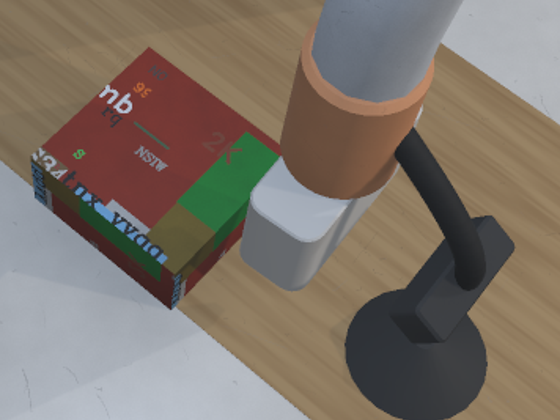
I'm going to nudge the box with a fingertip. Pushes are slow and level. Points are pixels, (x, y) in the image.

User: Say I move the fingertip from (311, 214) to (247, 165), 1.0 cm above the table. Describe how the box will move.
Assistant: It slides, and turns counterclockwise by about 15° (seen from above).
